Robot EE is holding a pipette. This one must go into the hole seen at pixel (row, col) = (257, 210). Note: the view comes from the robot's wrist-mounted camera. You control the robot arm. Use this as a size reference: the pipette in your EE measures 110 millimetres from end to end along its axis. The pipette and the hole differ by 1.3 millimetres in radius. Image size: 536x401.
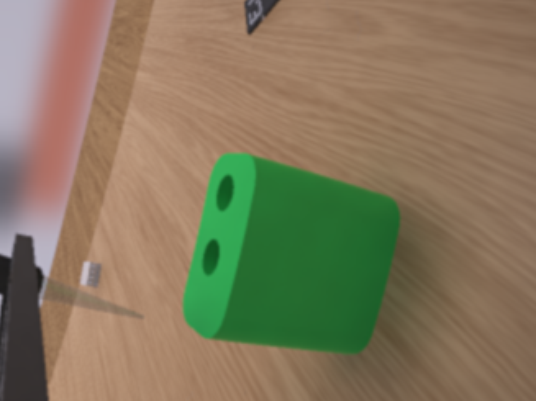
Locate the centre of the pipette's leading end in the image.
[143, 317]

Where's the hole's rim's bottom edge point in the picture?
[207, 275]

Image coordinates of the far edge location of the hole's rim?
[203, 257]

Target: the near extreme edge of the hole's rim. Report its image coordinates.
[219, 257]

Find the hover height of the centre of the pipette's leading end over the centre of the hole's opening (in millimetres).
4.3 mm

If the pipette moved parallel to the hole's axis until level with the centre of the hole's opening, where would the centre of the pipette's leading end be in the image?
[155, 319]

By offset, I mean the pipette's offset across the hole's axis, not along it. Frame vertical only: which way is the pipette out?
Toward the bottom

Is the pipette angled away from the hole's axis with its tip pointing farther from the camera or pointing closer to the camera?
farther

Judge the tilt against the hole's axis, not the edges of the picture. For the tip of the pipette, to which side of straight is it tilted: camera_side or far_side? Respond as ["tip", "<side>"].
["tip", "far_side"]

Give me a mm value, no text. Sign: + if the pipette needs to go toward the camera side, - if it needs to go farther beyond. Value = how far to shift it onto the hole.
32.1

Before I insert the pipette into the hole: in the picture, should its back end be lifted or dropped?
Dropped
